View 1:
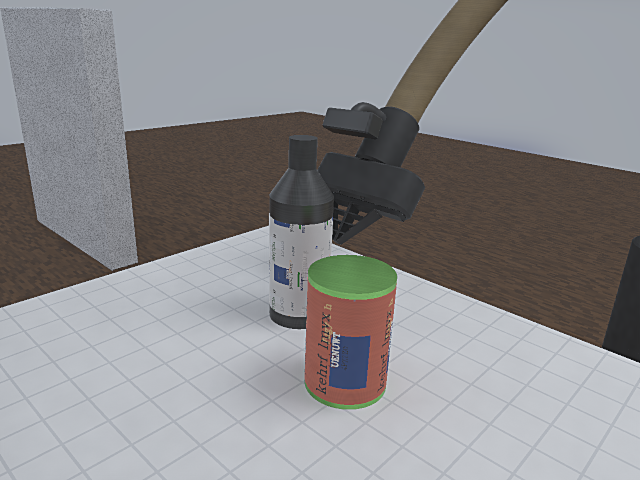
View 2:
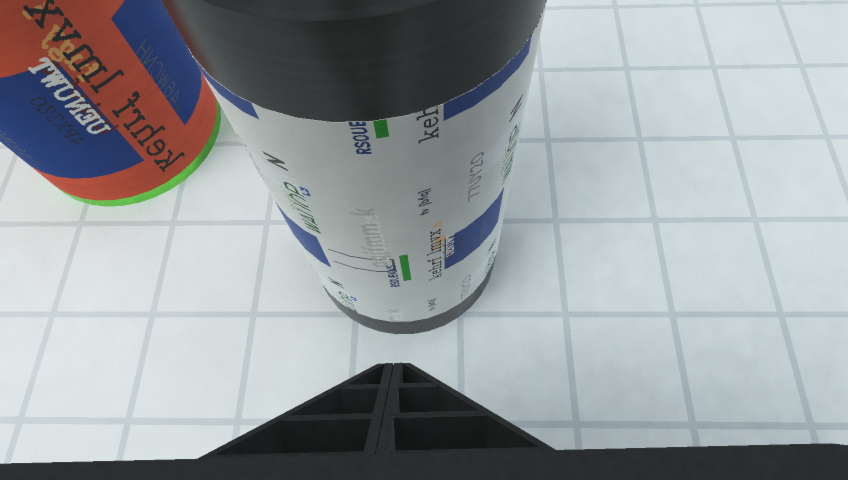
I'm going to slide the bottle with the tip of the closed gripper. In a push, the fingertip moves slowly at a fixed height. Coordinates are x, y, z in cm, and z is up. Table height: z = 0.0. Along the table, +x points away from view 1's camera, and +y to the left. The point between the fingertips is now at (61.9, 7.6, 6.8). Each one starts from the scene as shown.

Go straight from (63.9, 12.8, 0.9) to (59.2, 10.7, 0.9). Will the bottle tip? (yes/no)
no

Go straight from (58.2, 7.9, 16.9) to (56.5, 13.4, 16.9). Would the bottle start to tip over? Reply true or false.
true

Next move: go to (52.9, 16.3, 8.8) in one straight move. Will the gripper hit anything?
Yes.

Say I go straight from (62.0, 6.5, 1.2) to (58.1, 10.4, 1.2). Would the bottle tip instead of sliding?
No.

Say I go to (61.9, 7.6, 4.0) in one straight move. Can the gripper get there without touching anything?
Yes

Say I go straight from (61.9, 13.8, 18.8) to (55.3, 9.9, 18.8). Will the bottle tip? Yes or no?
Yes

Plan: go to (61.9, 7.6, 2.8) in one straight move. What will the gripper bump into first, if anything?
Nothing

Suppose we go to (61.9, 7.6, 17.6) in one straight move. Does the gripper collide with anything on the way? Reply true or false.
false
